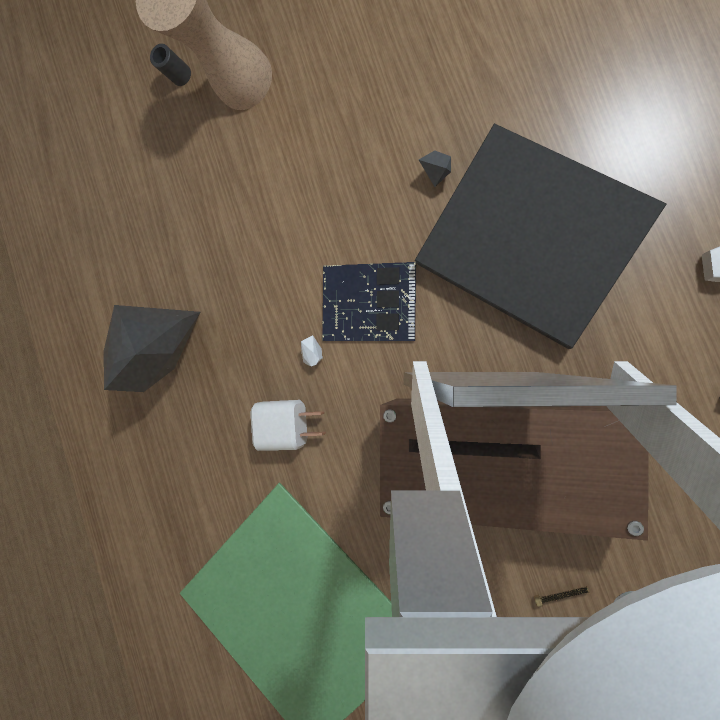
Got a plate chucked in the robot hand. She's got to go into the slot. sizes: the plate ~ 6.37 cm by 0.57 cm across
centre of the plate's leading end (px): [470, 378]
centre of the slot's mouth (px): [472, 448]
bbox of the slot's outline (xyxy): [408, 439, 540, 458]
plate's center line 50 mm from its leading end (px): [508, 385]
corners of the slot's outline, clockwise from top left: [408, 439], [540, 445], [540, 458], [408, 451]
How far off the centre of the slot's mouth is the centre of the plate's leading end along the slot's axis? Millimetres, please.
Hard to tell when looking along the axis: about 0 to 21 mm. A look from the side would help.
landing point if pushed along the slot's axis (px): [472, 376]
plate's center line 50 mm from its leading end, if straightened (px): [463, 383]
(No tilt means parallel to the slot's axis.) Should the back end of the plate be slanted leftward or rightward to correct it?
It should be slanted leftward.
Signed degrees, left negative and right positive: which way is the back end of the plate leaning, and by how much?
+19°
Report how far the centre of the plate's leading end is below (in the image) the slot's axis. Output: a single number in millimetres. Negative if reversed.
-36
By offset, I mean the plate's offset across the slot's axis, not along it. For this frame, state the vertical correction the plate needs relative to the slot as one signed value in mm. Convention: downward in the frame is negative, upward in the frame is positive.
-36 mm
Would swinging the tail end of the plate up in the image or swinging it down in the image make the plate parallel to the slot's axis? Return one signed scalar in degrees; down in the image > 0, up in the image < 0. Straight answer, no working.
-1
